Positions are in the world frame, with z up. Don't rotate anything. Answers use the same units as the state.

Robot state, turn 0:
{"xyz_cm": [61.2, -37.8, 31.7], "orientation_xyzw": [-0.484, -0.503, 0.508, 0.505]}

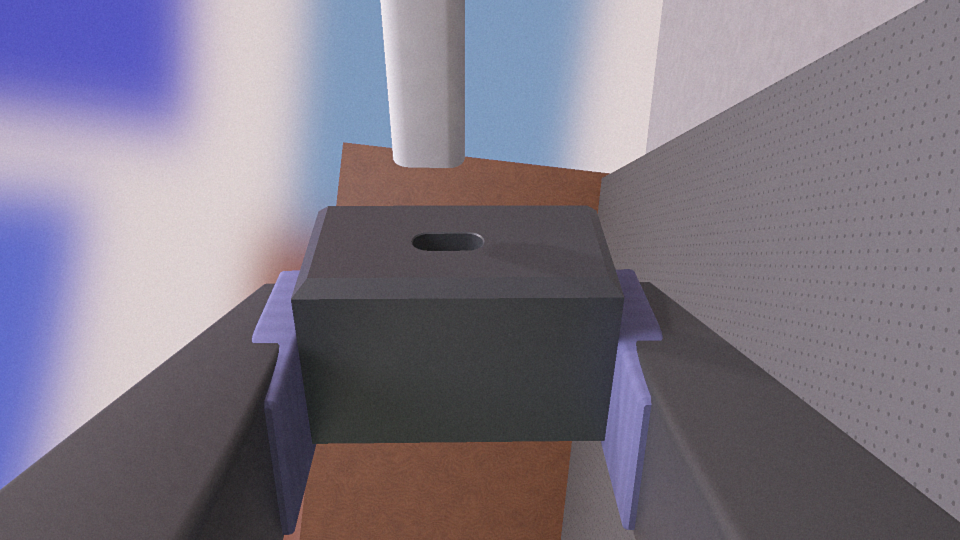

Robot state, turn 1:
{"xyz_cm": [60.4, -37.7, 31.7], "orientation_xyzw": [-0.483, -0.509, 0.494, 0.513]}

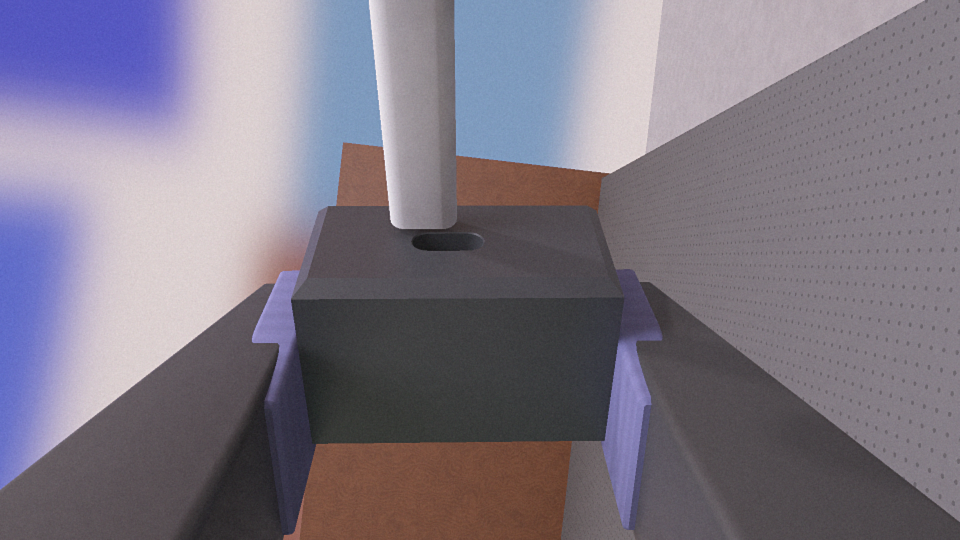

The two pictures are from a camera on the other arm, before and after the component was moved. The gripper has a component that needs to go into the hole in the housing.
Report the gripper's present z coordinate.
31.7
